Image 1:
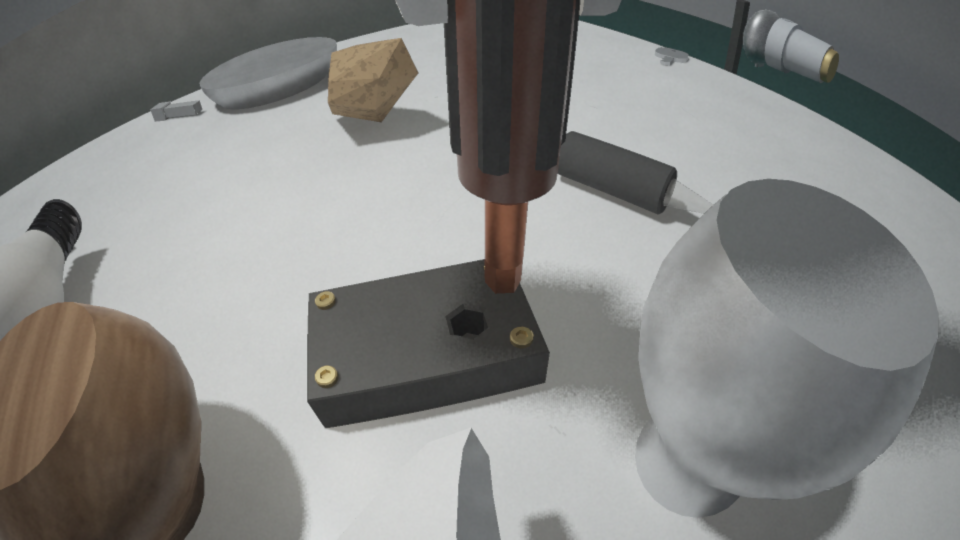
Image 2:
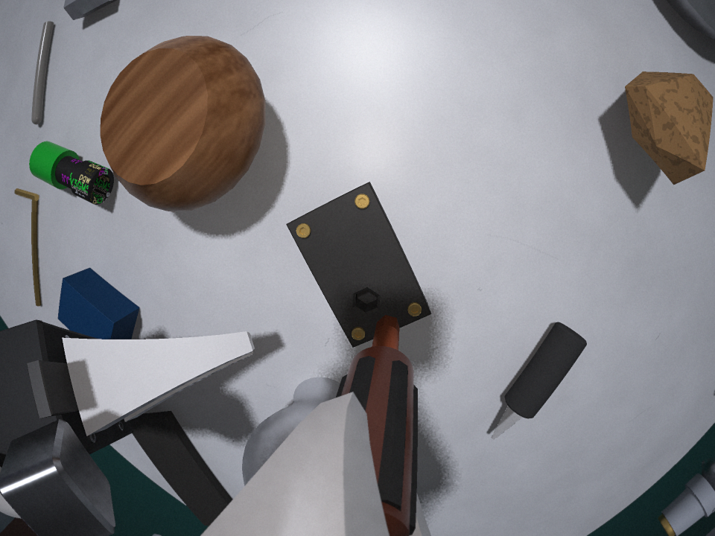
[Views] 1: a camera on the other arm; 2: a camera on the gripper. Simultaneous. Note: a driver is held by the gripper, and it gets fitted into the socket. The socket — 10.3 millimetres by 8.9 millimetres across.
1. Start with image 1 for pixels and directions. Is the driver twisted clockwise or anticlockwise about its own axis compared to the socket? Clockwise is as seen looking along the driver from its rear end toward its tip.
Anticlockwise
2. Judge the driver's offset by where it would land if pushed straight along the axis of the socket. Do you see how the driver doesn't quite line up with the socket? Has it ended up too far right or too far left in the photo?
It's ended up too far right.
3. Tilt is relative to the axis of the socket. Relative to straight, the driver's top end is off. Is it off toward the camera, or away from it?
toward
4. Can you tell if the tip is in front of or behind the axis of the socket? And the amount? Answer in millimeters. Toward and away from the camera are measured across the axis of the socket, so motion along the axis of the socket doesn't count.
Behind, 7.1 mm
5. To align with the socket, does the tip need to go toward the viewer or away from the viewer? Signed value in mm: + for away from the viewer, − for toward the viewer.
-7.1
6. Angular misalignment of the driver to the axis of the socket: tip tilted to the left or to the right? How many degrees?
Left, 1°
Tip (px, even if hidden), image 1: (503, 282)
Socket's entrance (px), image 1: (468, 321)
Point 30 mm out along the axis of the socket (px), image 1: (461, 228)
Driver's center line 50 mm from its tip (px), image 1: (509, 103)
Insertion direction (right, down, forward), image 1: [0.04, 0.72, 0.69]
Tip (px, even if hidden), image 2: (388, 324)
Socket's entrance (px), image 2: (366, 301)
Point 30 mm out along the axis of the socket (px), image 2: (362, 333)
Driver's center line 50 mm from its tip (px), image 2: (376, 405)
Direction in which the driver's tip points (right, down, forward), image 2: [0.14, -0.29, 0.95]
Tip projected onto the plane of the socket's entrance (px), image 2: (388, 318)
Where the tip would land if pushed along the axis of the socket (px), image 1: (503, 299)
